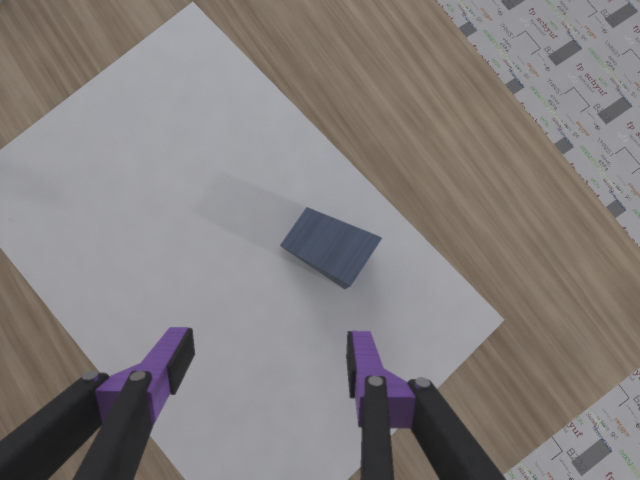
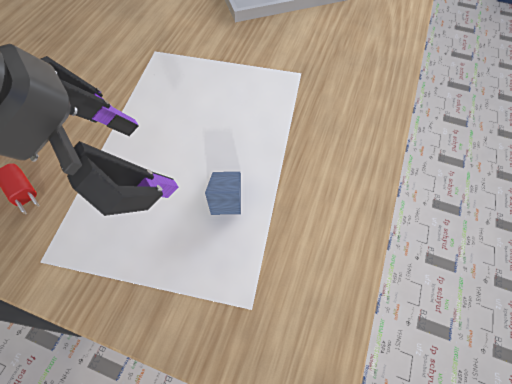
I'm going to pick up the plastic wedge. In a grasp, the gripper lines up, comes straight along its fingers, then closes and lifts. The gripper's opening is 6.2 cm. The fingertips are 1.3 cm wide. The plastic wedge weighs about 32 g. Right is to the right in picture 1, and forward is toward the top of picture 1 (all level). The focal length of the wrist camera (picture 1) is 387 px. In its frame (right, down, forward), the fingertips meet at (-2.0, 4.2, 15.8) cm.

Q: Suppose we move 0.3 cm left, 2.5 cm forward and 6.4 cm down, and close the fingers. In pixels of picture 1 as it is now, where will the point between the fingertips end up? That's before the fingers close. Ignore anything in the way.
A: (279, 287)

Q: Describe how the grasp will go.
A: A finger hits the plastic wedge on the way in.

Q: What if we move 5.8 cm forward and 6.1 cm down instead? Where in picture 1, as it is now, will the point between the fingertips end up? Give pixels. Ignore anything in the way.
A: (285, 231)

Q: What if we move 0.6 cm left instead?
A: (256, 342)
